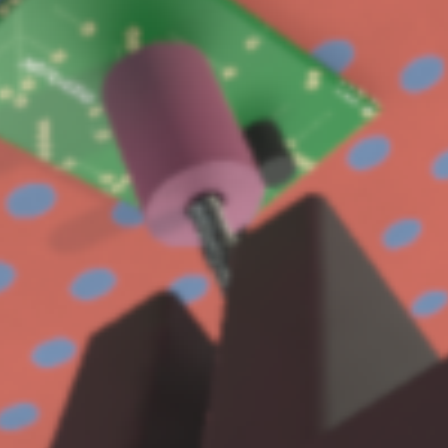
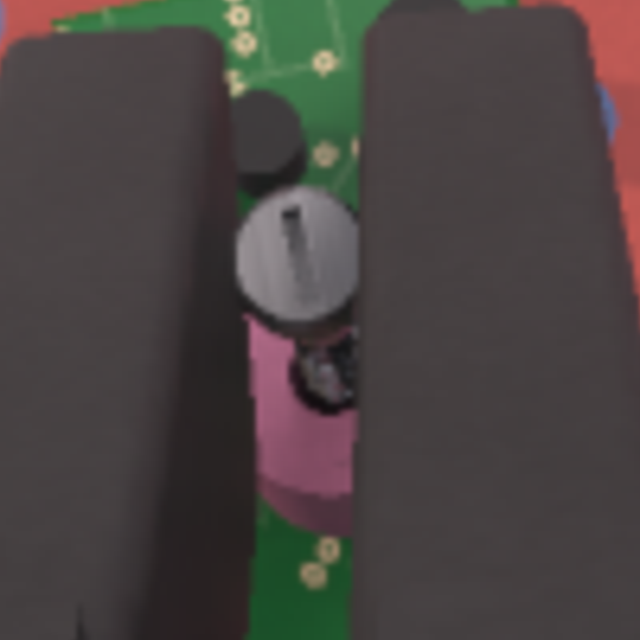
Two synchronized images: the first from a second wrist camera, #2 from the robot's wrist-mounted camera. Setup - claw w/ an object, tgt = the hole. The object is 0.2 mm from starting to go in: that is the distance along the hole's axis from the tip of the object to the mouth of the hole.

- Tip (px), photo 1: (203, 208)
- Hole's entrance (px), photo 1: (205, 205)
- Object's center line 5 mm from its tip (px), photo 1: (220, 249)
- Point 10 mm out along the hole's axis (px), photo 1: (238, 288)
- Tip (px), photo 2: (336, 369)
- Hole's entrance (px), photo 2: (330, 372)
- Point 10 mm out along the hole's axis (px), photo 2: (318, 332)
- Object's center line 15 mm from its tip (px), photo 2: (315, 305)
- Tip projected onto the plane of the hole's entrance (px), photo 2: (336, 369)
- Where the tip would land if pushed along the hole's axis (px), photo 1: (203, 207)
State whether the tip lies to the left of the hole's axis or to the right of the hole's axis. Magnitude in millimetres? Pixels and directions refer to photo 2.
0.3 mm right
